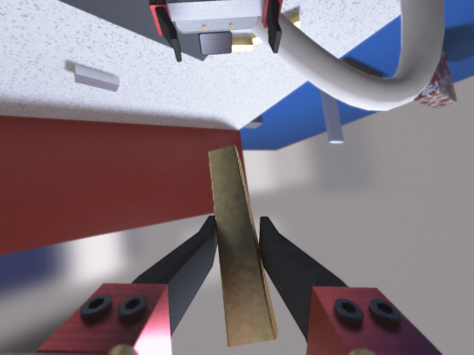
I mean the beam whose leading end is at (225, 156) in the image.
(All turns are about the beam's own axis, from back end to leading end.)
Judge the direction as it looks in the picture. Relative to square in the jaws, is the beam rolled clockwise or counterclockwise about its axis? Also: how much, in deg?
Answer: Counterclockwise, 13°
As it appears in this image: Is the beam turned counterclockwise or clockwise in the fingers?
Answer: Counterclockwise
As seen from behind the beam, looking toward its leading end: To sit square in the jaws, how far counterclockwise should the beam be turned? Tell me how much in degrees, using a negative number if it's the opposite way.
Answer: -13
